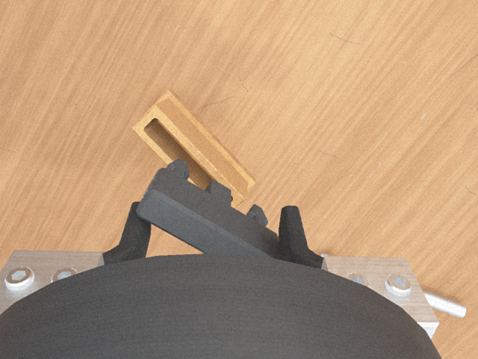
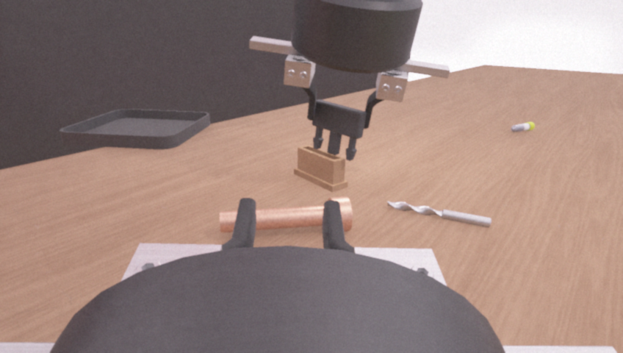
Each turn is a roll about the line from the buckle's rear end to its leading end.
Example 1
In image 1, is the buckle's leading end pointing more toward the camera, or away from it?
away

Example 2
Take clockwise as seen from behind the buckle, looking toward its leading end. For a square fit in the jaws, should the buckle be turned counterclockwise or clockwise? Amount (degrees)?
counterclockwise, 31 degrees

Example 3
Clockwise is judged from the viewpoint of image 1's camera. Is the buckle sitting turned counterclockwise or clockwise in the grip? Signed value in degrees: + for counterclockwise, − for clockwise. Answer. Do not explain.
-31

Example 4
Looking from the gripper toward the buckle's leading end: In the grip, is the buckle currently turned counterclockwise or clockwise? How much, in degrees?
clockwise, 31 degrees

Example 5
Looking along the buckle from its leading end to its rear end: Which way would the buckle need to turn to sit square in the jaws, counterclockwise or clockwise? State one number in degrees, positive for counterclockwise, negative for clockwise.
-31
